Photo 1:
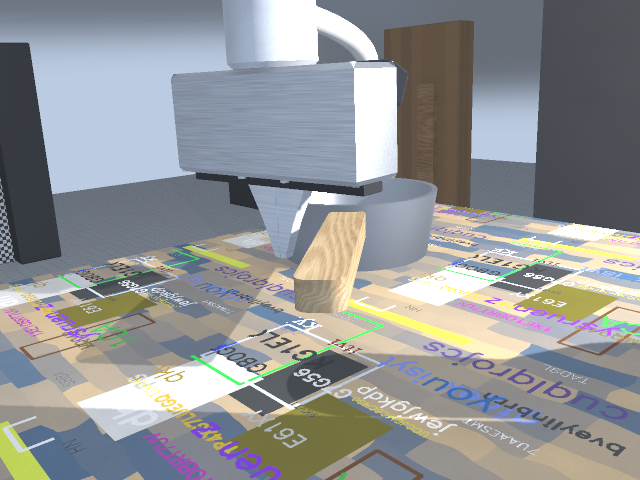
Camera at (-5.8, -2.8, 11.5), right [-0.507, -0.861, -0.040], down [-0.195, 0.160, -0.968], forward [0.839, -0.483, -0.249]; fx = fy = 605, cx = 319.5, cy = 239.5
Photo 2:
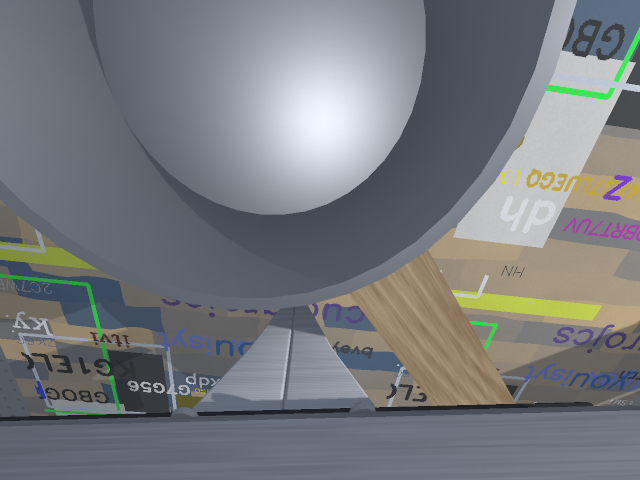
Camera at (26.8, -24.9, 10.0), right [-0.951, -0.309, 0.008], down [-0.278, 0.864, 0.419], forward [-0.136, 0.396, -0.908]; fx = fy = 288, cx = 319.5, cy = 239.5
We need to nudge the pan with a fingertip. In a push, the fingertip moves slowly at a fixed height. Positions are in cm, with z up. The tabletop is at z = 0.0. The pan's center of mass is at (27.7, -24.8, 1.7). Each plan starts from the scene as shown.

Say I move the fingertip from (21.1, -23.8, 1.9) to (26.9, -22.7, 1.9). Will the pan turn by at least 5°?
Yes

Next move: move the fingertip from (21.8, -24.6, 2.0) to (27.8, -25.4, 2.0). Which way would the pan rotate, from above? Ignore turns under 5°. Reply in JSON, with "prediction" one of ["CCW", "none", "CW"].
{"prediction": "CCW"}

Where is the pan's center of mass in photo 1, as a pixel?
(354, 231)

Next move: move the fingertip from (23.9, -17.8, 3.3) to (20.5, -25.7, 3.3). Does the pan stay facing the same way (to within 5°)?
No

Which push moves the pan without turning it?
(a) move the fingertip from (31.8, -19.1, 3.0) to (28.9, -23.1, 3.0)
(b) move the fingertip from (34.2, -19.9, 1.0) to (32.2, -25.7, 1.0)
(a)

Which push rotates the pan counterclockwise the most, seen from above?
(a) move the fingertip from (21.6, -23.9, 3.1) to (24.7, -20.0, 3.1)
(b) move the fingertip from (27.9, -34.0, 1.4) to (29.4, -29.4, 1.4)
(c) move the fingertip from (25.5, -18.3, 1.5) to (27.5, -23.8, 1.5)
(b)
